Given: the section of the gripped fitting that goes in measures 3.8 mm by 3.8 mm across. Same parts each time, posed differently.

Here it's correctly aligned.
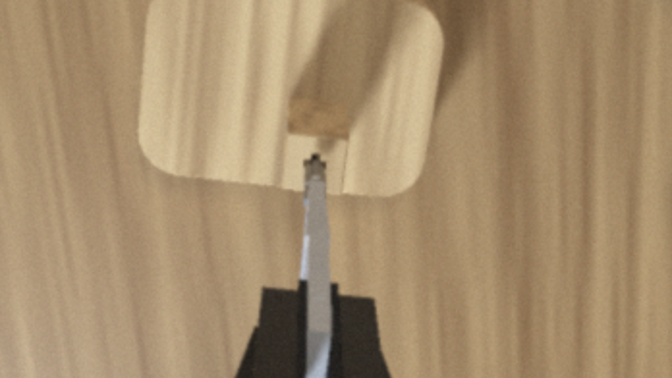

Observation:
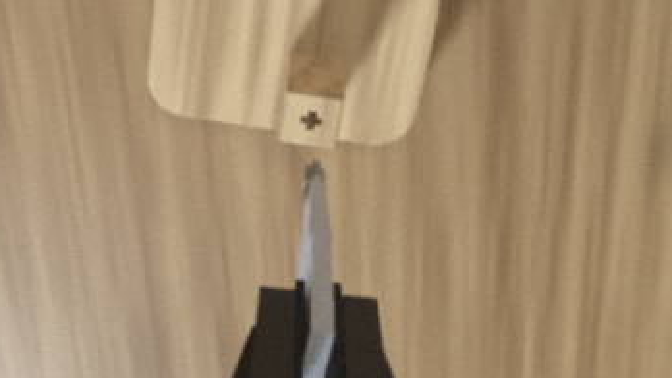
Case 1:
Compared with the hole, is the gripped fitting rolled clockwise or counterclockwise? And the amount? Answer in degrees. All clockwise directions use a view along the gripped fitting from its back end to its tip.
Clockwise, 3 degrees
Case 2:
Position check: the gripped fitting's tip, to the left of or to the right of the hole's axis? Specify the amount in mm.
Right, 1.2 mm
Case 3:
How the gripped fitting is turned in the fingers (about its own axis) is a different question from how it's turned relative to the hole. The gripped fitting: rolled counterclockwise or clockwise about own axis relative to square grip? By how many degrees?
Clockwise, 5 degrees
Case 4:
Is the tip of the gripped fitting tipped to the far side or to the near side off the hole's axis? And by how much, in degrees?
Far side, 8 degrees
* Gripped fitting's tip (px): (314, 167)
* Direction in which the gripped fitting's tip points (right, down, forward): [0.00, -0.31, 0.95]

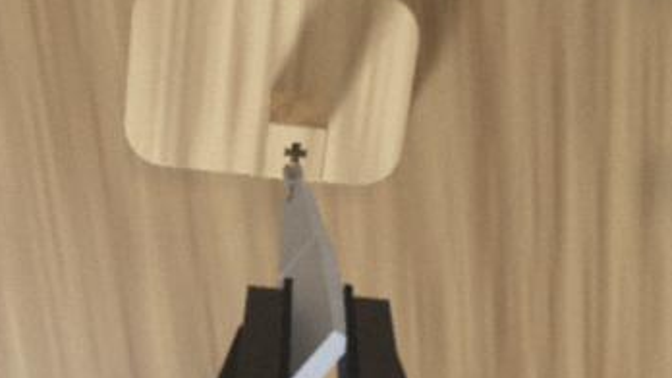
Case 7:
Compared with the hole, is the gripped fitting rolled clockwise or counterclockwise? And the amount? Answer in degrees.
Clockwise, 32 degrees
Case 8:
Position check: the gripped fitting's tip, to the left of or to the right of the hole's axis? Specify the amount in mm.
Left, 0.6 mm
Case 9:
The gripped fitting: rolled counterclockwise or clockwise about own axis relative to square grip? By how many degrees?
Clockwise, 32 degrees
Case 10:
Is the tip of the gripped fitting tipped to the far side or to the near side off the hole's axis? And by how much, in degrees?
0 degrees
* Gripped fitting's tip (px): (292, 169)
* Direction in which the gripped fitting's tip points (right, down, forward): [-0.08, -0.30, 0.95]

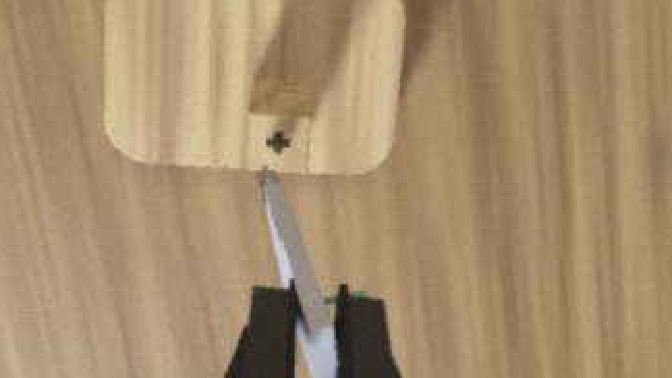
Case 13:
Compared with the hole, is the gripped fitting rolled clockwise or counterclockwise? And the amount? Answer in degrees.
Counterclockwise, 9 degrees
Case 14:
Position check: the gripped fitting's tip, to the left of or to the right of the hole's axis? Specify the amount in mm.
Left, 1.9 mm
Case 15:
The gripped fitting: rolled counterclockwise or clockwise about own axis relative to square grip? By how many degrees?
Counterclockwise, 12 degrees
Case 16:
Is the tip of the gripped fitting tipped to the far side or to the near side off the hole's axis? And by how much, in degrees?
Far side, 2 degrees
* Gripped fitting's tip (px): (264, 172)
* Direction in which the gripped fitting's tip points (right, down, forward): [-0.17, -0.29, 0.94]

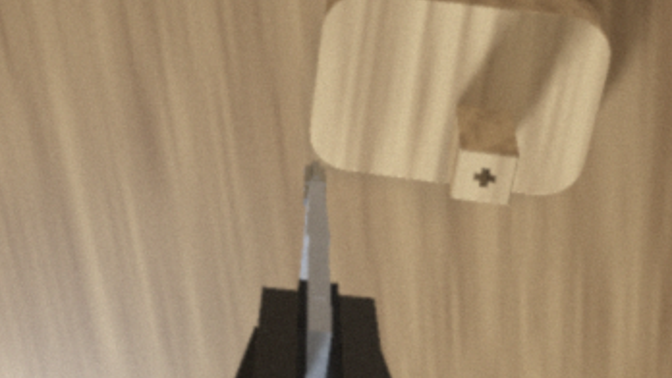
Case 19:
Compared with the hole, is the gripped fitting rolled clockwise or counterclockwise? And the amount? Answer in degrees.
0 degrees
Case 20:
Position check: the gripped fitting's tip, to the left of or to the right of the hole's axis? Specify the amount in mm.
Left, 31.6 mm
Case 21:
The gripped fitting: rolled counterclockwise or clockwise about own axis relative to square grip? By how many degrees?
0 degrees
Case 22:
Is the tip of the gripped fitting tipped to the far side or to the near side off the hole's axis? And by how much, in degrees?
Far side, 7 degrees
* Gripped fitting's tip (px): (314, 167)
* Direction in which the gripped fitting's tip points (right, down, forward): [0.00, -0.31, 0.95]

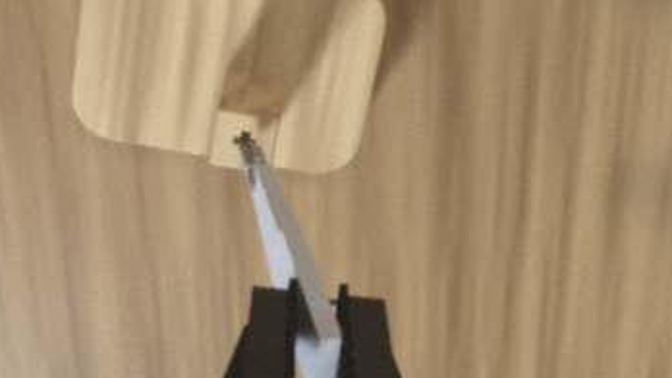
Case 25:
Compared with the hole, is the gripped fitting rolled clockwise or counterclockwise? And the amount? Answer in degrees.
Counterclockwise, 4 degrees
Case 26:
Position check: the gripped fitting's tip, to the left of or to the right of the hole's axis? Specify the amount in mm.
Right, 1.0 mm
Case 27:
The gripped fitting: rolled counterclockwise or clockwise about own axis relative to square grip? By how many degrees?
0 degrees
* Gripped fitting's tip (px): (249, 147)
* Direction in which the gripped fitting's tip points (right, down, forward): [-0.22, -0.39, 0.90]

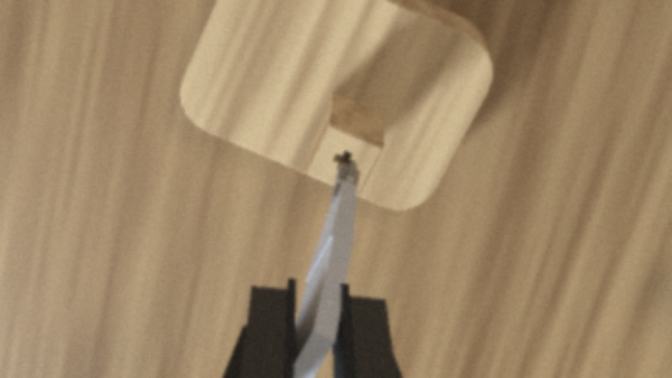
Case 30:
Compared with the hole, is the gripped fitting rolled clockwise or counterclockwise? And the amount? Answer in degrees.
Clockwise, 2 degrees
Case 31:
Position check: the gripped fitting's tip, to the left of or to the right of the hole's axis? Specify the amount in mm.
Right, 1.1 mm
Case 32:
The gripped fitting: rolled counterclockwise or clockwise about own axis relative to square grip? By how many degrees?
Clockwise, 19 degrees
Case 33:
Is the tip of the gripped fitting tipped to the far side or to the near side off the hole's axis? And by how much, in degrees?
0 degrees
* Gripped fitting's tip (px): (349, 168)
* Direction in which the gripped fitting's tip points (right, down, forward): [0.12, -0.31, 0.94]

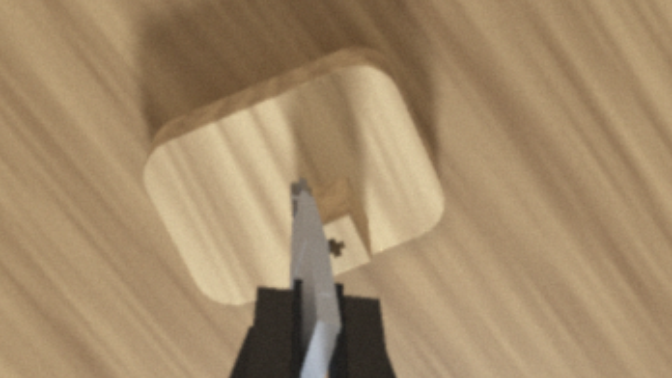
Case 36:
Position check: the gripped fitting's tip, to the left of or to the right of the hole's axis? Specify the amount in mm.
Left, 6.5 mm
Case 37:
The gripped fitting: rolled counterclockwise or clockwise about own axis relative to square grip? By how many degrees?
Clockwise, 10 degrees
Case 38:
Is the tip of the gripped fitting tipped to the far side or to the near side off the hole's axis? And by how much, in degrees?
Far side, 4 degrees
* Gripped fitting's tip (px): (300, 185)
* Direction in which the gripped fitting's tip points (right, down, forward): [-0.05, -0.24, 0.97]
